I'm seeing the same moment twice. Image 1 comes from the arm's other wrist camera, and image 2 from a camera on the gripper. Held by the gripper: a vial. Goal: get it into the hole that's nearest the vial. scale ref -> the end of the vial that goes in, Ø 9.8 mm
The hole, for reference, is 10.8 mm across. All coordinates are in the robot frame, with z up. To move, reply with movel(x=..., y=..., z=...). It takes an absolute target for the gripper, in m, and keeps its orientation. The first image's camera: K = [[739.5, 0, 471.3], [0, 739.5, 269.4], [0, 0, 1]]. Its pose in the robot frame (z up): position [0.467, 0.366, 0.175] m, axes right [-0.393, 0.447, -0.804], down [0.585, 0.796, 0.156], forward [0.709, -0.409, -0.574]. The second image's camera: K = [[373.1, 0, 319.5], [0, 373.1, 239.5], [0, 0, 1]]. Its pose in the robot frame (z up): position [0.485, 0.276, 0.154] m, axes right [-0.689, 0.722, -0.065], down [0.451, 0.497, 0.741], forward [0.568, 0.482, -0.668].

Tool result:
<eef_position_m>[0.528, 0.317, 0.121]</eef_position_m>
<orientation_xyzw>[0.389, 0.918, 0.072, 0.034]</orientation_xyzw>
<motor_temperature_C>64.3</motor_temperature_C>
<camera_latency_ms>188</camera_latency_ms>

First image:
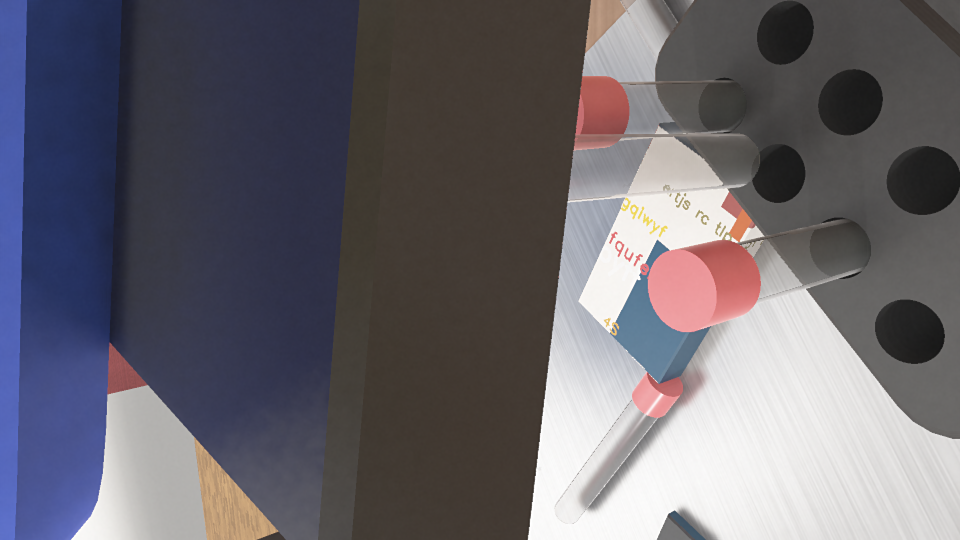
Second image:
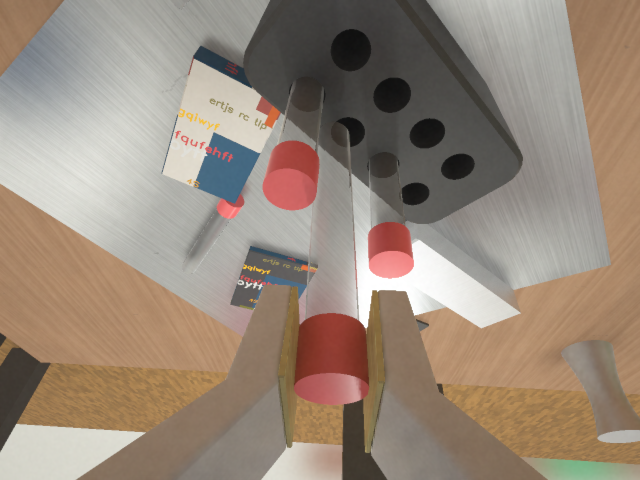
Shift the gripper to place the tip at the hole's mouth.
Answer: movel(x=0.527, y=0.322, z=0.115)
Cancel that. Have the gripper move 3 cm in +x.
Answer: movel(x=0.558, y=0.317, z=0.121)
